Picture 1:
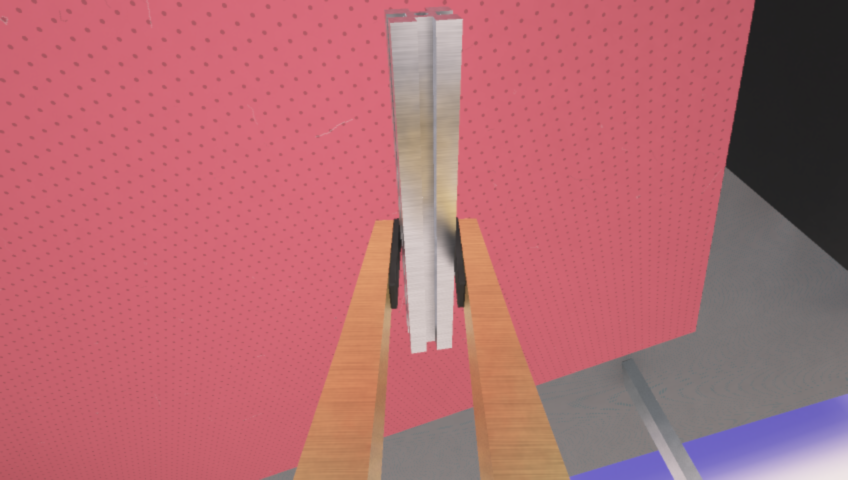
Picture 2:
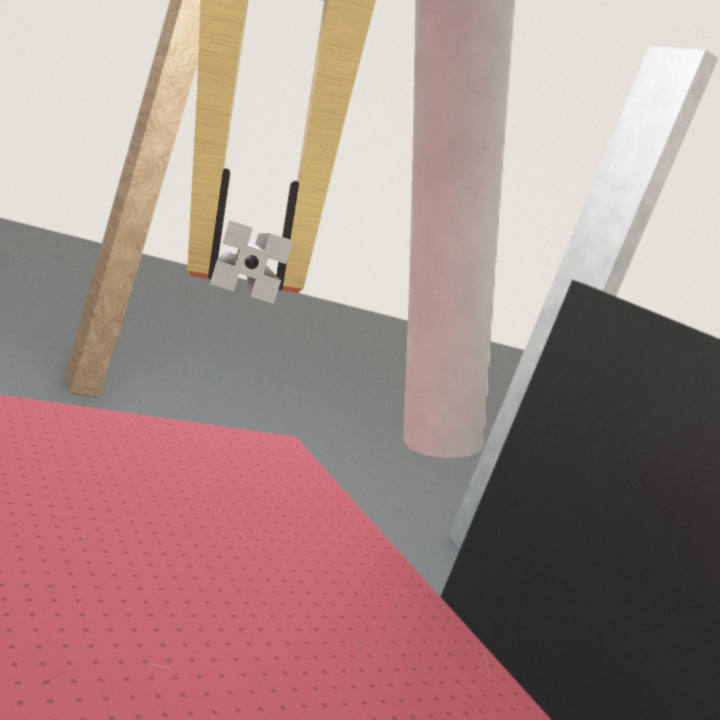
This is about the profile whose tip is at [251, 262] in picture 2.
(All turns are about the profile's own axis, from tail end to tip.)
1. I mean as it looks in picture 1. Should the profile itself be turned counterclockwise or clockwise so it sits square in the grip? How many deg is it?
Clockwise, 9°
